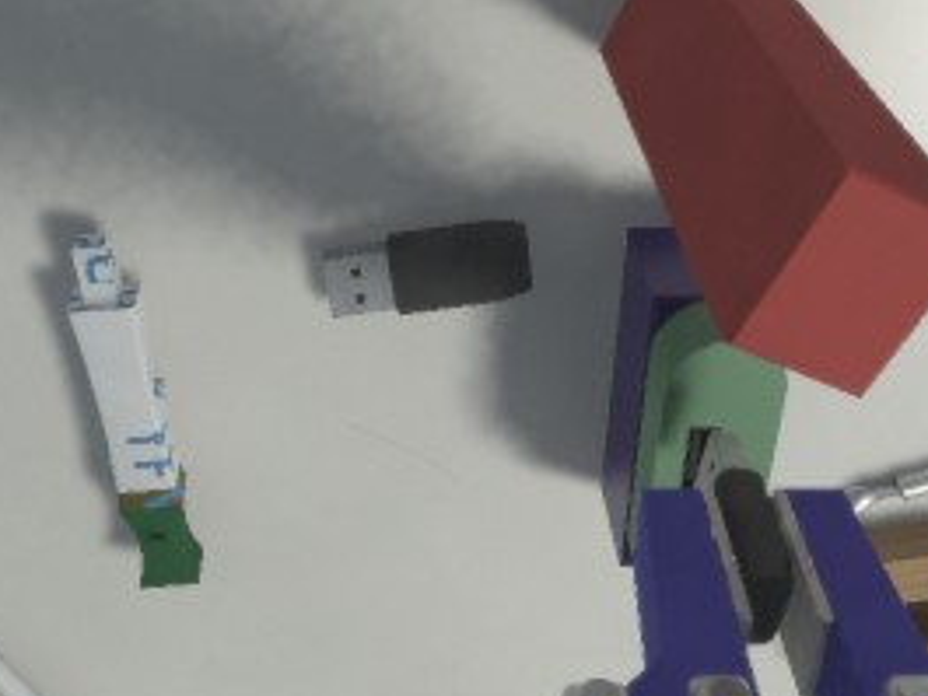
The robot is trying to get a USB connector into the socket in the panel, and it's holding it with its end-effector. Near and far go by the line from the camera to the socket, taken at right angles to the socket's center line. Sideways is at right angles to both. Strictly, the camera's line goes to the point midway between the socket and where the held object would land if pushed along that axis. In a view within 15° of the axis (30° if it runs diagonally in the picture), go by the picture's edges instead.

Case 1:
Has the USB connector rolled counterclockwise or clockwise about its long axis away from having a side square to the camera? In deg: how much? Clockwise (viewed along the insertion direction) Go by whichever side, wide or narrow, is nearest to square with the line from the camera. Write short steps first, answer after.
Across its tip, its midline runs from (701, 460) to (728, 463)
Square to the camera, that would run from (701, 466) to (728, 457)
So it's rolled about 30° clockwise
=> Clockwise, 30°

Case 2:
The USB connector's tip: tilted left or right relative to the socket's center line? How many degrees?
Right, 1°

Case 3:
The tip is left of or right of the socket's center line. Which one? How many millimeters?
Right, 2.0 mm

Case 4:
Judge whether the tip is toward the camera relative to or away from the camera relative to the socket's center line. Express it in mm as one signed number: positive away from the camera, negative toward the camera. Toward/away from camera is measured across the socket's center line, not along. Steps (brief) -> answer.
Tip at (714, 462), socket at (700, 458)
Gap along the axis ≈ 9.1 mm
Pushed straight in, it lands at (703, 429)
Its miss has a component of 25.9 px toward the camera
Scale that way ≈ 4.71 px/mm
Offset = 25.9 / 4.71 = 5.5 mm
=> -5.5

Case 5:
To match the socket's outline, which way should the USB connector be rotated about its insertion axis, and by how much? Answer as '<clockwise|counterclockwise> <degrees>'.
counterclockwise 8

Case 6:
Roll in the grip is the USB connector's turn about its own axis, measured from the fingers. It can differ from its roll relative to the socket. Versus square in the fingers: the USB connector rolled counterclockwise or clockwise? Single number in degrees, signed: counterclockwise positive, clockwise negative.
-8

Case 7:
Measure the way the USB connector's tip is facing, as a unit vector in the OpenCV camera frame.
[0.00, -0.58, 0.81]

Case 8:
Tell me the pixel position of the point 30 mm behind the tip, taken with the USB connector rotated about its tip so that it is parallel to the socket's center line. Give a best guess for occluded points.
(760, 586)

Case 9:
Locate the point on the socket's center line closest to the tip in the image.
(711, 491)
